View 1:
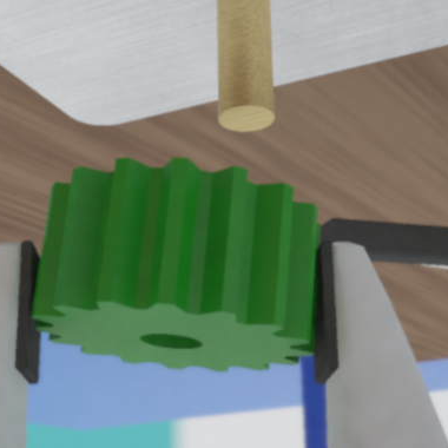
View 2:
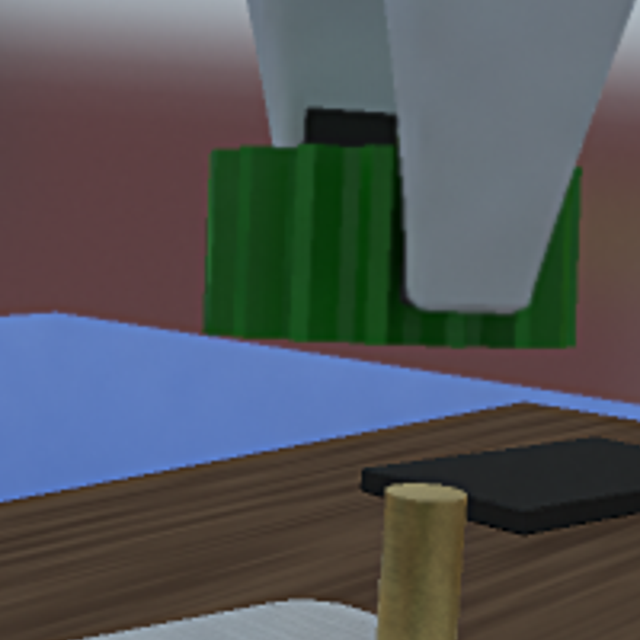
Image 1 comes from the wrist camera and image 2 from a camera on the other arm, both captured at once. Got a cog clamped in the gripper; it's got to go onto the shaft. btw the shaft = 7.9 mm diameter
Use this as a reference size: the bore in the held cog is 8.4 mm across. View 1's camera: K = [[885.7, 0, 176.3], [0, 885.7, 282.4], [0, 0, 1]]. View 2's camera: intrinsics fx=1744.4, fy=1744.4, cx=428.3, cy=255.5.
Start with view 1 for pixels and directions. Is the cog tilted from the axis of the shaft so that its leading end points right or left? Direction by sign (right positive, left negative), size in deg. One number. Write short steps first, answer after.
Leading end at (184, 214)
10 mm back along its center line: (177, 283)
If it were straight, that would be at (184, 284)
The difference has a component of 7.4 px left
At about 7.39 px/mm, that's 7.4 / 7.39 = 1.0 mm
Its rear end leans asin(1.0 / 10) = 6° that way, so its leading end points right
Final answer: 6

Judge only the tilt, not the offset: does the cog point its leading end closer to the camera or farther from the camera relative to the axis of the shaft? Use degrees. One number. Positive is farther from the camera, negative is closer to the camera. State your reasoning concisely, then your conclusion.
If it were straight, the cog would be seen about 69° from end-on
It's seen about 69° from end-on
Its rear end leans 69 - 69 = 0°
Final answer: 0

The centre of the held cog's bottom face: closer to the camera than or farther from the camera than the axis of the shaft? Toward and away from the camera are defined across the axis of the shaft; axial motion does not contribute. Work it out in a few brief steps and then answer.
View 1: leading end at (184, 214), shaft at (246, 118)
View 2: leading end at (388, 340), shaft at (426, 492)
Let g be the gap along the axis, d the offset away from view 1's camera, and s the offset to the right in view 1
s ≈ -8.8 mm
In view 1 it looks 12.7 mm out along the axis: 0.89 g + 0.45 d + 0.02 s = 12.7
In view 2 it looks -4.9 mm across the axis (right is positive): -0.93 d + 0.37 s = -4.9
Solving: g = 13.6 mm, d = 1.8 mm
Final answer: farther

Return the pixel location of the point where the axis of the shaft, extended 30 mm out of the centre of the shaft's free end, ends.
(251, 326)

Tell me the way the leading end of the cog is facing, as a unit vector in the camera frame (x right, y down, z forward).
[0.10, -0.95, 0.29]

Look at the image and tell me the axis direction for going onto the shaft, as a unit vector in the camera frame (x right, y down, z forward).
[0.00, -0.96, 0.28]

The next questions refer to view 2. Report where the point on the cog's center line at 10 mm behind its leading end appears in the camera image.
(392, 240)

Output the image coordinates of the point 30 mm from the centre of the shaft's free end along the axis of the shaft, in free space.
(447, 182)

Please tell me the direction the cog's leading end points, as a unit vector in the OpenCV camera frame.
[-0.04, 1.00, -0.02]

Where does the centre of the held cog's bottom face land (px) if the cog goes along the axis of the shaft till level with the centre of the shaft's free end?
(379, 473)

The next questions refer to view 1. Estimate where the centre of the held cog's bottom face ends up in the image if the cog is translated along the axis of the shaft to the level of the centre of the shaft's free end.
(184, 125)

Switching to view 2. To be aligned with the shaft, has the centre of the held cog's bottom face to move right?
yes

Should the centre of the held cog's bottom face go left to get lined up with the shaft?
no
